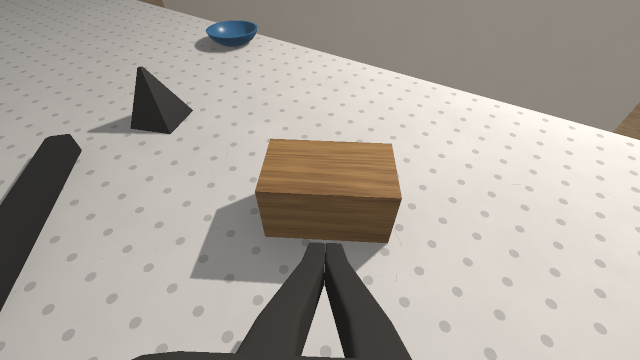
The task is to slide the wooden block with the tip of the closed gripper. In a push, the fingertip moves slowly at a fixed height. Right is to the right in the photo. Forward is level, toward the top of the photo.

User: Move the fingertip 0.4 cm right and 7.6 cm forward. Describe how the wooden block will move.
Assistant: It slides along with almost no turn.

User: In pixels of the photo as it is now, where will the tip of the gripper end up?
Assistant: (329, 163)

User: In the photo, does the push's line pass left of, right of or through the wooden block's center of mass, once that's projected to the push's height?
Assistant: Through it

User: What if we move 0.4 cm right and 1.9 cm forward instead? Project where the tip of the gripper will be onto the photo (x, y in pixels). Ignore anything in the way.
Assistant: (331, 227)
